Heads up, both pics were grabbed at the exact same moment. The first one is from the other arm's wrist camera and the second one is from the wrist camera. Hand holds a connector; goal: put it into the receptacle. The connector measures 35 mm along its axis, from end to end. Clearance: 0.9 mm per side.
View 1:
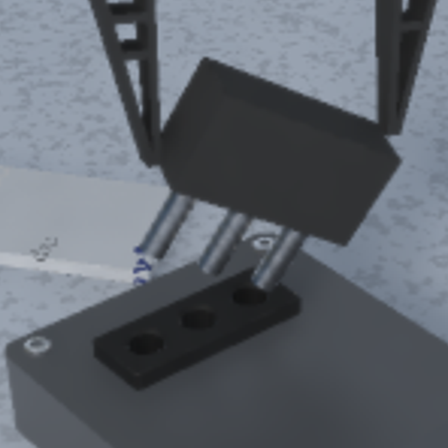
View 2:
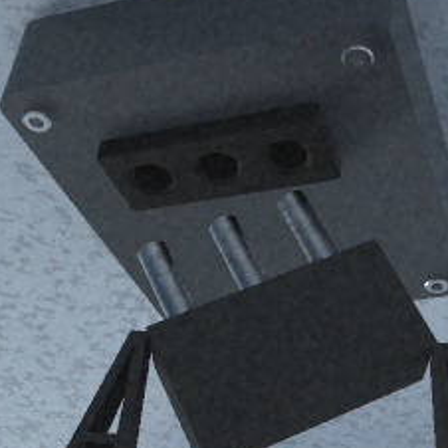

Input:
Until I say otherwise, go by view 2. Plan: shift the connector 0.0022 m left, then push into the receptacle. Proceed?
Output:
No. Tilt the connector's back end 30° left, pivoting on its leading end. Turn it 20° counterclockwise, as seen from its back end. Then make that move, and push it straight in.

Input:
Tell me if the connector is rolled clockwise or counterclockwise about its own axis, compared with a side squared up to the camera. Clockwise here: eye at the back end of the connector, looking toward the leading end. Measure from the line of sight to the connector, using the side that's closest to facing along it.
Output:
clockwise

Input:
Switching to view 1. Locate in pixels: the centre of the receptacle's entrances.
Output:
[198, 316]

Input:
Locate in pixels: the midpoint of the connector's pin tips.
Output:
[208, 267]

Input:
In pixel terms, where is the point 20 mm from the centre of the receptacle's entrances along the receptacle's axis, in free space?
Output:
[194, 225]

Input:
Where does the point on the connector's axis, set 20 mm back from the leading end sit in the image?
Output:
[262, 179]

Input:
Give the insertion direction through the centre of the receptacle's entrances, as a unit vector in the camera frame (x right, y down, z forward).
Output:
[-0.01, 0.78, 0.63]

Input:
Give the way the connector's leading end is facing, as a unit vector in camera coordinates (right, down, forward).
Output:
[-0.51, 0.73, 0.46]

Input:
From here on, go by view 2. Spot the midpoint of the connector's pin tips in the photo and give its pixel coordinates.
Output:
[223, 224]

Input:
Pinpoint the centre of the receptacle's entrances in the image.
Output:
[218, 169]

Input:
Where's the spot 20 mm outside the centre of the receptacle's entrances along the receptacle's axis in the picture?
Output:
[202, 267]

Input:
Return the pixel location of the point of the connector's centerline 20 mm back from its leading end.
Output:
[276, 326]

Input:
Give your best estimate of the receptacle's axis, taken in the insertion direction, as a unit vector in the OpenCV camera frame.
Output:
[0.06, -0.84, 0.54]

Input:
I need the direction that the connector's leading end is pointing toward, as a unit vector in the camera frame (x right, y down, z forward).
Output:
[-0.44, -0.81, 0.39]

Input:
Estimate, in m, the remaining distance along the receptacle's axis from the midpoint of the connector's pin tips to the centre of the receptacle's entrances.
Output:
0.0109 m

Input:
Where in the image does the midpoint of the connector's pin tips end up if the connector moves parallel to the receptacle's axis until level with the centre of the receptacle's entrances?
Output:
[230, 173]

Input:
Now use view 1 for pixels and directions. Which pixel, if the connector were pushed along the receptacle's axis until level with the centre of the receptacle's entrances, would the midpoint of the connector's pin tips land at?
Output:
[210, 316]
